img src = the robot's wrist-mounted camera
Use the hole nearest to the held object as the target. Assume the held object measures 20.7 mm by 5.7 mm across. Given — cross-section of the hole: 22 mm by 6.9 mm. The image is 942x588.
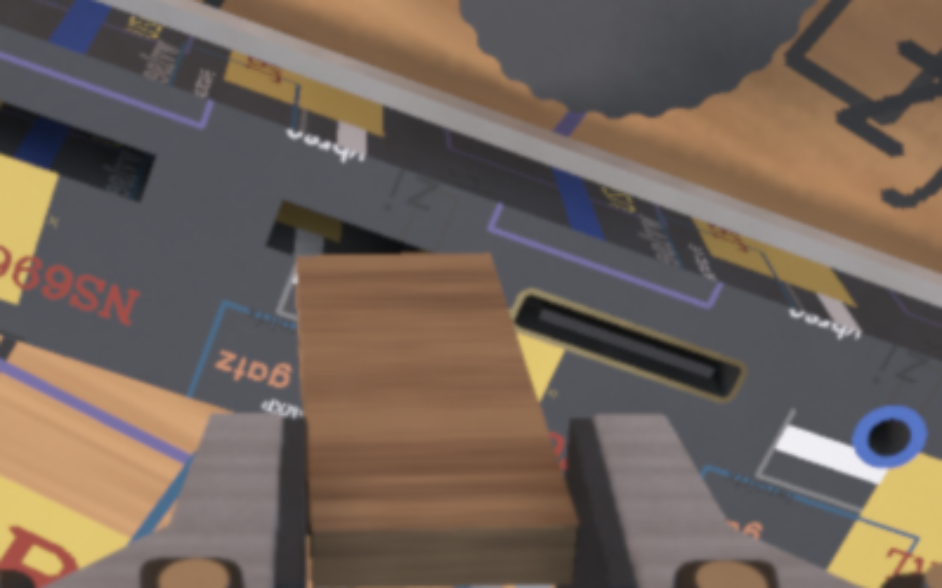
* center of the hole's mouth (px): (353, 250)
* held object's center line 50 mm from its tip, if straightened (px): (404, 535)
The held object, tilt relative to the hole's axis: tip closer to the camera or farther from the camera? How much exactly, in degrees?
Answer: closer, 1°
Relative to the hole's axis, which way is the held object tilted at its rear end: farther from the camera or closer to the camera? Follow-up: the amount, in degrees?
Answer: farther, 1°
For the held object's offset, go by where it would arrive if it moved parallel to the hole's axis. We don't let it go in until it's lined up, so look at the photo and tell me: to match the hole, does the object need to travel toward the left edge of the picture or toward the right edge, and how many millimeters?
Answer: Toward the left edge, 4.5 mm
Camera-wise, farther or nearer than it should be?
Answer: Nearer
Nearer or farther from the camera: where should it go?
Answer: farther
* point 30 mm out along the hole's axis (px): (353, 355)
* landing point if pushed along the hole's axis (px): (388, 174)
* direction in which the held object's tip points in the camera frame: [-0.05, -0.43, 0.90]
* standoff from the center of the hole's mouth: 32.3 mm
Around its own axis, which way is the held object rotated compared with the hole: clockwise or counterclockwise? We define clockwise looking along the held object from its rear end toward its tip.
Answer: counterclockwise
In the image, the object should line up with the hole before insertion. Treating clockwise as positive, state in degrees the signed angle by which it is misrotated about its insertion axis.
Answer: -20°
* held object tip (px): (392, 277)
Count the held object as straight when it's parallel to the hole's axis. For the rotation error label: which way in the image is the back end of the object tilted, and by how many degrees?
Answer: Right, 3°
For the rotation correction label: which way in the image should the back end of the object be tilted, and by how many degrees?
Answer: Left, 3°
